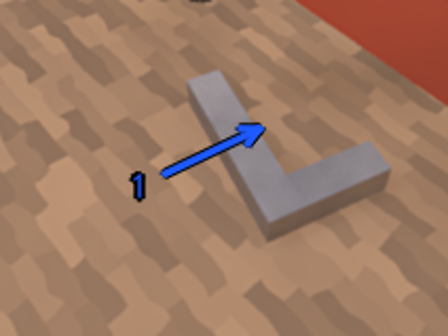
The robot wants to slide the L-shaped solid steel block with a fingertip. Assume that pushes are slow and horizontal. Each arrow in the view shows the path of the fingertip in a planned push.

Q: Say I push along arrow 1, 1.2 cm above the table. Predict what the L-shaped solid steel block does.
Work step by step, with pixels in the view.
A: The push goes from (164, 173) to (259, 128).
In the view, it goes mostly right.
The center of mass is at (272, 159).
The push's line passes above the center of mass.
Pushing right, above the center of mass, turns it clockwise.
Answer: It slides, and turns clockwise by about 30° (seen from above).
